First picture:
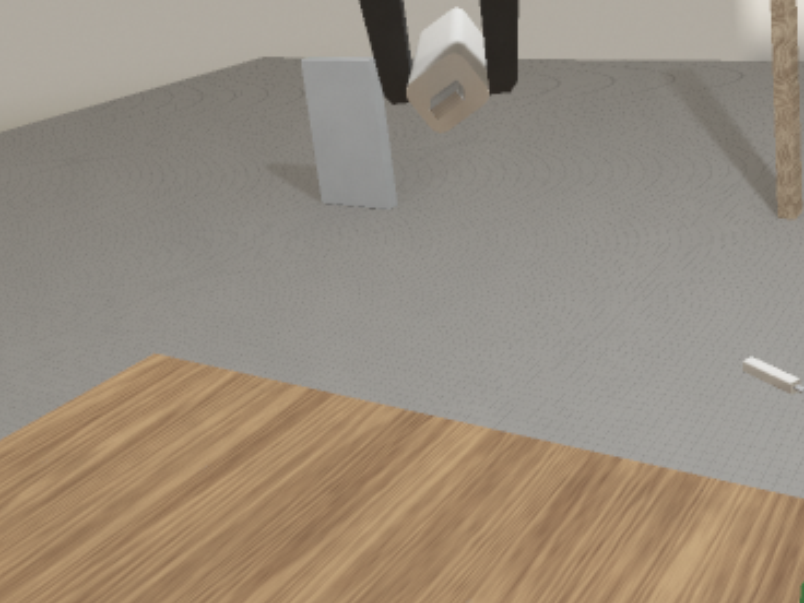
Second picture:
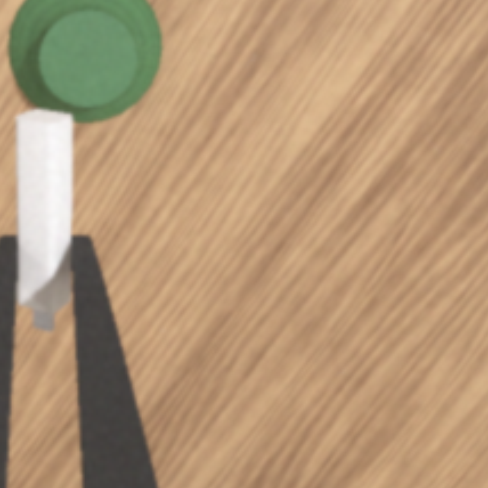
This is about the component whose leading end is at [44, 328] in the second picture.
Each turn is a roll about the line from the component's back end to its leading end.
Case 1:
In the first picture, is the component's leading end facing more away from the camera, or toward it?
toward

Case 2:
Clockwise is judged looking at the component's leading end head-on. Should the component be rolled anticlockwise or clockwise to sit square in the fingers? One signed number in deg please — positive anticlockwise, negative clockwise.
-31
